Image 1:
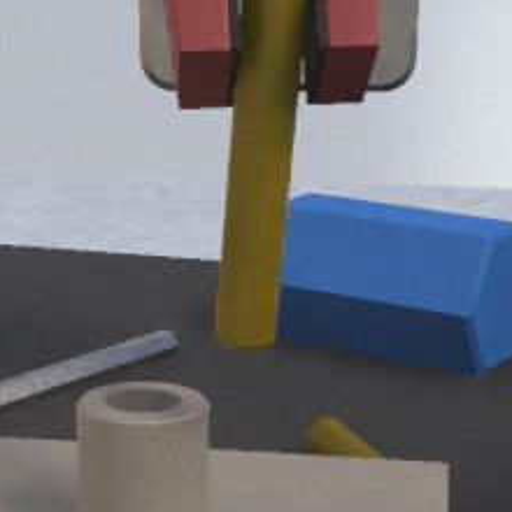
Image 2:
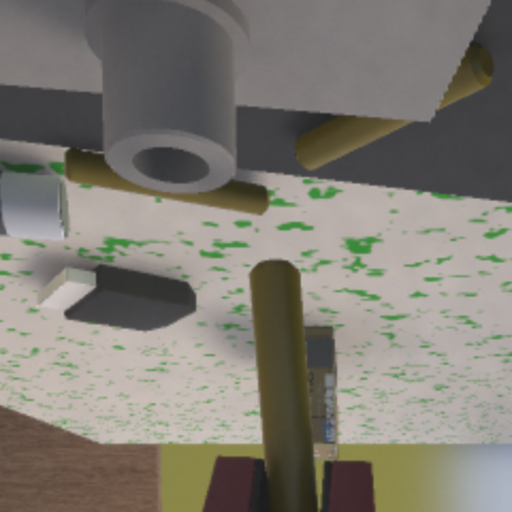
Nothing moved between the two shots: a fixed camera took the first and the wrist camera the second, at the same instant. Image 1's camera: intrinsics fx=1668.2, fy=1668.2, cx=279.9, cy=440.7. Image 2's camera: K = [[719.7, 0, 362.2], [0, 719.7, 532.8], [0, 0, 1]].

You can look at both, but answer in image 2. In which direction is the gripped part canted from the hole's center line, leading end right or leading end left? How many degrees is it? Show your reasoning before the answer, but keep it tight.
Leading end at (273,264)
30 mm back along its center line: (291,483)
If it were straight, that would be at (277,483)
The difference has a component of 15.3 px right
At about 7.21 px/mm, that's 15.3 / 7.21 = 2.1 mm
Its tail end leans asin(2.1 / 30) = 4° that way, so its leading end points left
Answer: Left, 4°
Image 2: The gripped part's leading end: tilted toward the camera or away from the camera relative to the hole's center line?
Toward
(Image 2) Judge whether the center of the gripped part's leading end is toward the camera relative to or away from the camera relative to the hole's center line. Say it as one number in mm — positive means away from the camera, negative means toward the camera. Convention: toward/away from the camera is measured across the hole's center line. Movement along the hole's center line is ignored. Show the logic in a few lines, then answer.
Image 2: leading end at (273,264), hole at (171,166)
Image 1: leading end at (244,345), hole at (143,400)
Let g be the gap along the axis, d the offset away from image 2's camera, and s the offset to the right in image 2
s ≈ 12.9 mm
In image 2 it looks 10.7 mm out along the axis: 0.91 g + 0.42 d - 0.03 s = 10.7
In image 1 it looks 6.4 mm out along the axis: 0.95 g - 0.3 d - 0.05 s = 6.4
Solving: g = 9.4 mm, d = 6.1 mm
Answer: 6.1
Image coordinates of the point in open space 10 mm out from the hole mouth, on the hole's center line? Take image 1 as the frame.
(143,320)
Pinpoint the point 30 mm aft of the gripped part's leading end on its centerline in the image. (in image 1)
(267,85)
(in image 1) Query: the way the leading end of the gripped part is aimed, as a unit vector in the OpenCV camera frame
[-0.09, 0.92, 0.39]
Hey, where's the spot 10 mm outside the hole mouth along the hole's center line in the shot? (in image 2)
(173,246)
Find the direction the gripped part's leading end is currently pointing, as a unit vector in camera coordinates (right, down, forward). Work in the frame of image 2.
[-0.07, -0.99, -0.09]
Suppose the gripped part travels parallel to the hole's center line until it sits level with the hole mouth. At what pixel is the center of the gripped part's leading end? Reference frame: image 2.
(272,194)
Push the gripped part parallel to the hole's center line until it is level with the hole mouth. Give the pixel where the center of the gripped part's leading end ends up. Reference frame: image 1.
(242,422)
